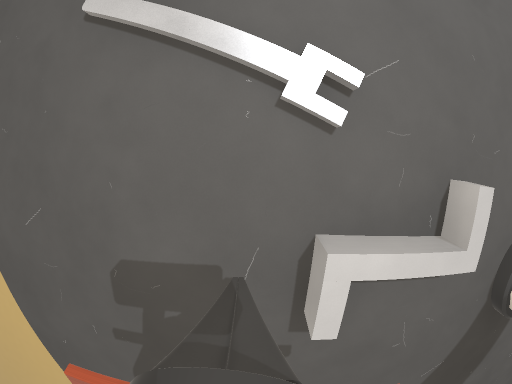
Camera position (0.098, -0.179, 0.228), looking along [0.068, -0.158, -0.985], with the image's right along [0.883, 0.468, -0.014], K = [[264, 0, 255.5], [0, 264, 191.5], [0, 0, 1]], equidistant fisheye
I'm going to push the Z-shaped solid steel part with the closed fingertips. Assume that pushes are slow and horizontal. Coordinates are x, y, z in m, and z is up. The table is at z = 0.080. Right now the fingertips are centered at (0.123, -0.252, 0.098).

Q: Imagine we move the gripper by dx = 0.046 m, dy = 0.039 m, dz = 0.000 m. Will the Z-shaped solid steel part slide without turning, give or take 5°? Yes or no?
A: Yes

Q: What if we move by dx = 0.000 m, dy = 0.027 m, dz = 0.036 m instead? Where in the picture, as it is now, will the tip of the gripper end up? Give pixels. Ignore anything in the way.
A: (262, 279)

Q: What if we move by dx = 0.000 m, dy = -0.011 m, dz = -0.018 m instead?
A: (233, 284)
